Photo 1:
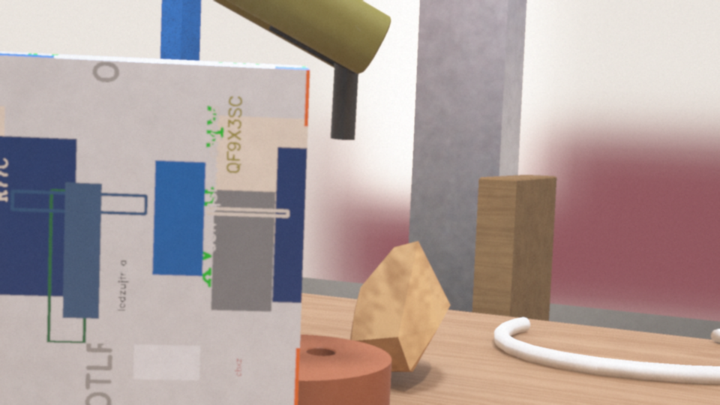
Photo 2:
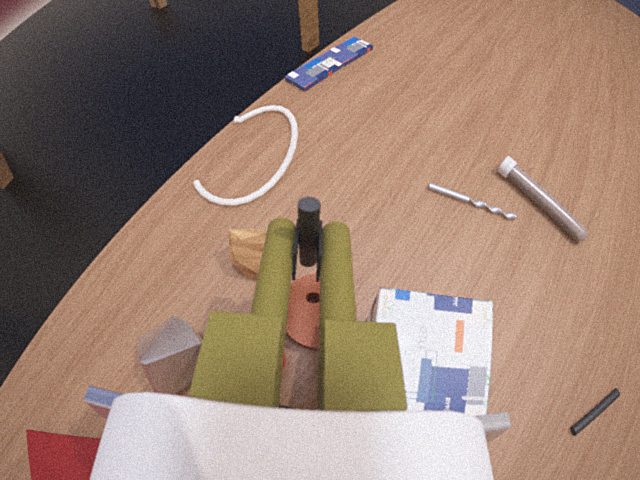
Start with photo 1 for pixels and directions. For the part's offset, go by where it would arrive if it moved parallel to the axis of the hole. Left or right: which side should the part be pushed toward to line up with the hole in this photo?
left

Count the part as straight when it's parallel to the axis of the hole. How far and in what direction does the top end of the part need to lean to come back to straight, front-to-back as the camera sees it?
4° away from the camera
